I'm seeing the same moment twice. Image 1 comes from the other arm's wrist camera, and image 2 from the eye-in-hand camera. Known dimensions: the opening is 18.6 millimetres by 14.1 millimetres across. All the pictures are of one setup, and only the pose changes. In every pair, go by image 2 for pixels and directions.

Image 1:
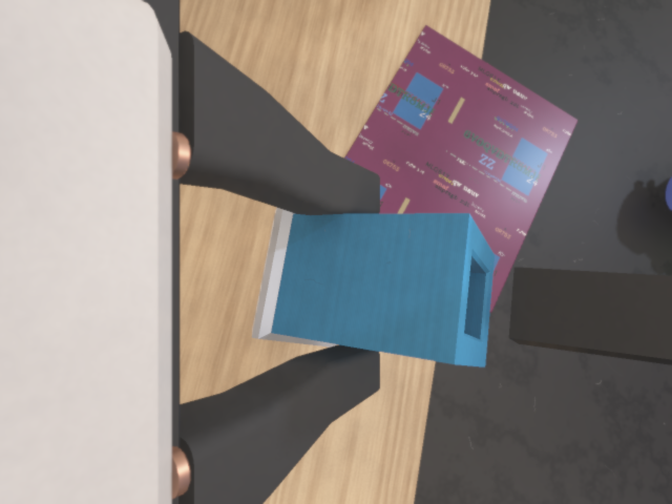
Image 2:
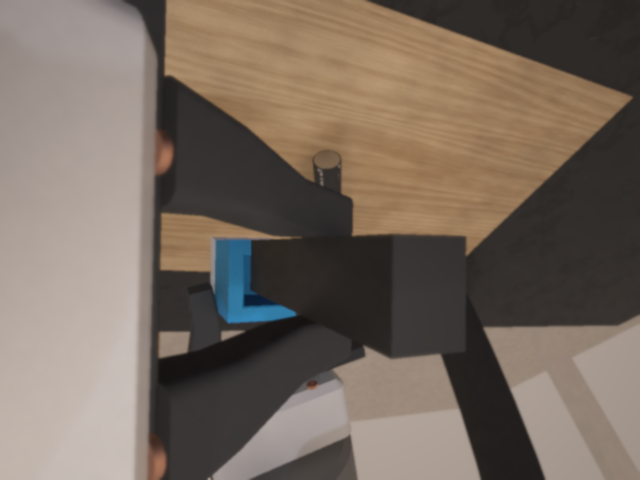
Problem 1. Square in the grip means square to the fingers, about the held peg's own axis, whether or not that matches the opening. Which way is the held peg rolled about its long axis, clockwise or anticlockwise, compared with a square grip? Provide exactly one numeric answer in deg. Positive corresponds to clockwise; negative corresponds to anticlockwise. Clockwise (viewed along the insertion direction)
0
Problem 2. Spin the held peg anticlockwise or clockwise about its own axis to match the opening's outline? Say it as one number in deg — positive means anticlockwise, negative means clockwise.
0
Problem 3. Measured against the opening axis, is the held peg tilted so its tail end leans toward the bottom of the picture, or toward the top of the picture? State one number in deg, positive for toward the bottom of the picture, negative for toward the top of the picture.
0
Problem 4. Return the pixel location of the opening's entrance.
[263, 280]
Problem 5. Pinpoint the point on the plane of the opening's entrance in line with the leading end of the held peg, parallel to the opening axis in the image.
[264, 264]

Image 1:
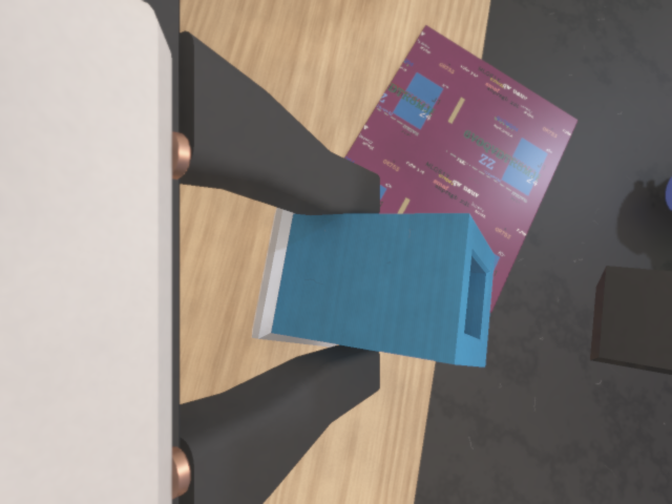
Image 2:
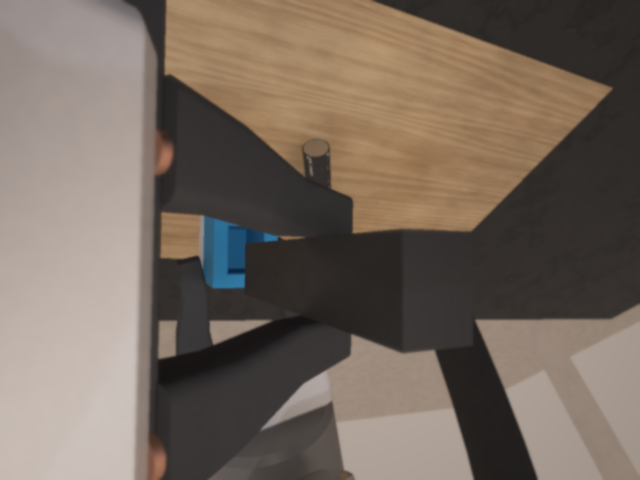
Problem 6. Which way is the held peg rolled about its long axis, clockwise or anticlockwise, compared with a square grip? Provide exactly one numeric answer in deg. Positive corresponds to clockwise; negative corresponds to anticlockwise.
0
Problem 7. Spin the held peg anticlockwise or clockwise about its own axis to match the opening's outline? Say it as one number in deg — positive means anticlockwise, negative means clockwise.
0
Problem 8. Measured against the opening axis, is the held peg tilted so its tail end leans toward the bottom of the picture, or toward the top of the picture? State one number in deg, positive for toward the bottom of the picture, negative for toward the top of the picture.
-1
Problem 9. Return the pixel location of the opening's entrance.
[246, 249]
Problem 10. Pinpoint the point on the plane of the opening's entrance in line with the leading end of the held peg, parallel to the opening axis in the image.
[251, 265]

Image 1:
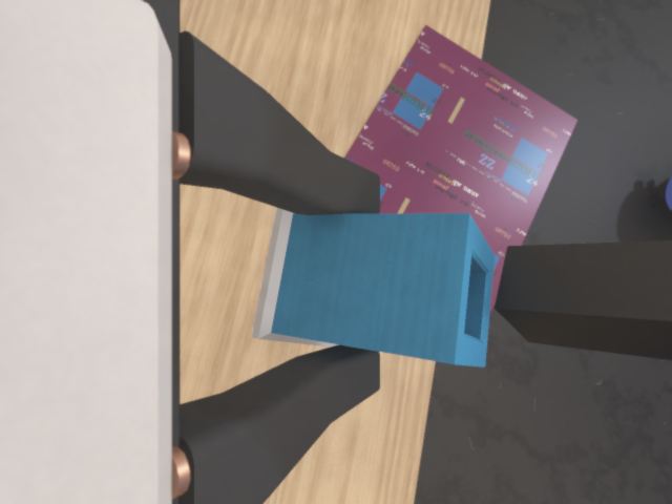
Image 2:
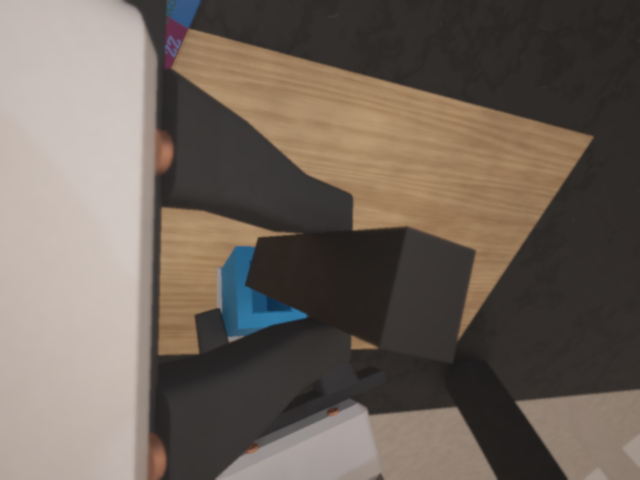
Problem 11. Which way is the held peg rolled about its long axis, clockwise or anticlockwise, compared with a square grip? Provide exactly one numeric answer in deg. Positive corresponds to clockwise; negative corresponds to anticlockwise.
14
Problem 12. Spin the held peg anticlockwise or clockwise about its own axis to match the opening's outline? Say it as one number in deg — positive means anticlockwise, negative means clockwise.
14
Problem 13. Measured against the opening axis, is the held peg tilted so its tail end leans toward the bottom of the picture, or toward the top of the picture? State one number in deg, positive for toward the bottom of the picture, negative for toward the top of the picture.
16
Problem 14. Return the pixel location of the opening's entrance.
[271, 285]
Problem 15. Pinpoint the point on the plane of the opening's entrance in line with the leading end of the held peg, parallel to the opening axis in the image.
[264, 270]

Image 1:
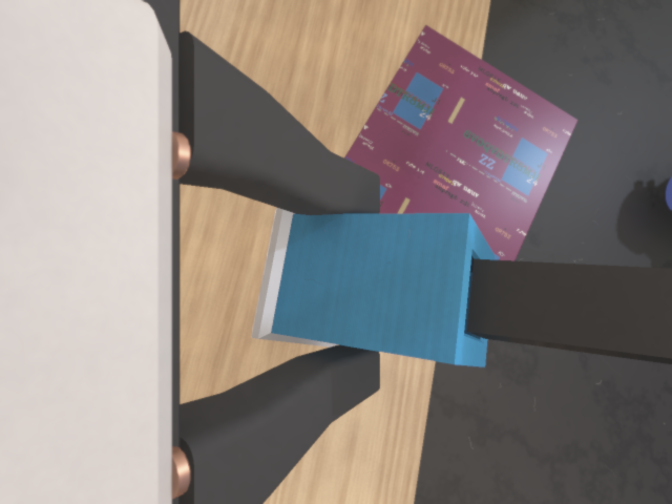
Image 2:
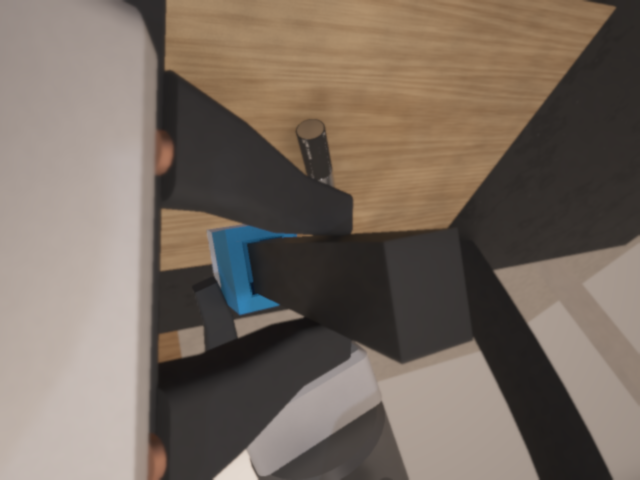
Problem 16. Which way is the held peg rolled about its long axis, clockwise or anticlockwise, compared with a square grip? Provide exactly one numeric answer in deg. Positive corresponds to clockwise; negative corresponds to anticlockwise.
-11
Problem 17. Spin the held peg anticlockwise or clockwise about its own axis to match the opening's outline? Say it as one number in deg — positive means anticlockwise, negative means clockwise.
0
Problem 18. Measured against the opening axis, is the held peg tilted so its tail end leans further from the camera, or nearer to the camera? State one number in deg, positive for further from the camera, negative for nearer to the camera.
0
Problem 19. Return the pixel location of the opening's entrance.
[267, 265]
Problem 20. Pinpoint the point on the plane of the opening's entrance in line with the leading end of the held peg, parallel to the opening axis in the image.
[268, 264]
